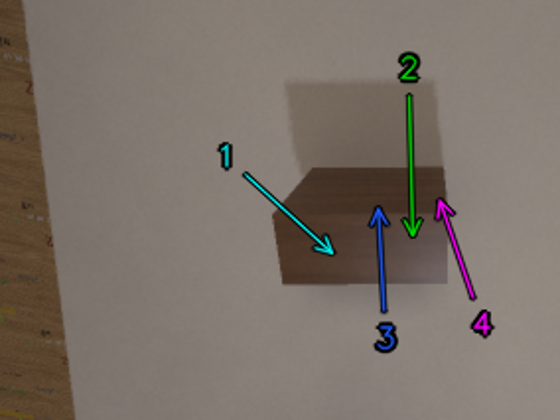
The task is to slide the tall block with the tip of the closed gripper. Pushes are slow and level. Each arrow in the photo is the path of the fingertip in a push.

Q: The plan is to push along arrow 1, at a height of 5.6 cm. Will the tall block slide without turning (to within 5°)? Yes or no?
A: No
